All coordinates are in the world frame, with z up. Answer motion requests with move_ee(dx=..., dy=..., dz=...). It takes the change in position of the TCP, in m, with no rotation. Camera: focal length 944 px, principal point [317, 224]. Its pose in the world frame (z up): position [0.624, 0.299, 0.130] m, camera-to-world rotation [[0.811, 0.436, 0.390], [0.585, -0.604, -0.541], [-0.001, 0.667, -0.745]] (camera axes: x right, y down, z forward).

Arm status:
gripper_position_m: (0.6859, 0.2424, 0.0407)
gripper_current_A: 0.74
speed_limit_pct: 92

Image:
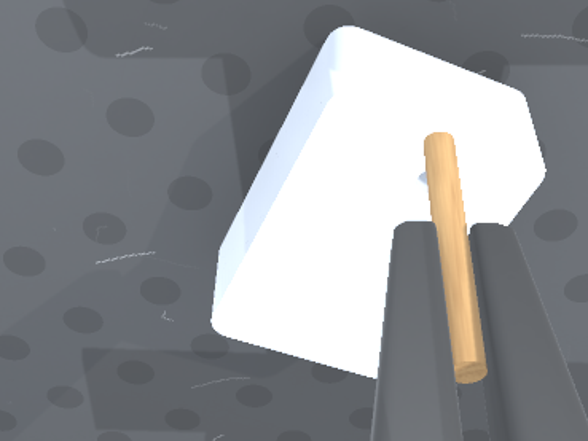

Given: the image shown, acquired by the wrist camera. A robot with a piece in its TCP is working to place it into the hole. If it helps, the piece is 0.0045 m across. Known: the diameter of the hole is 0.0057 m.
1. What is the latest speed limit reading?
92%

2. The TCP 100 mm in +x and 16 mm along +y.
move_ee(dx=0.1000, dy=0.0160, dz=0.0000)
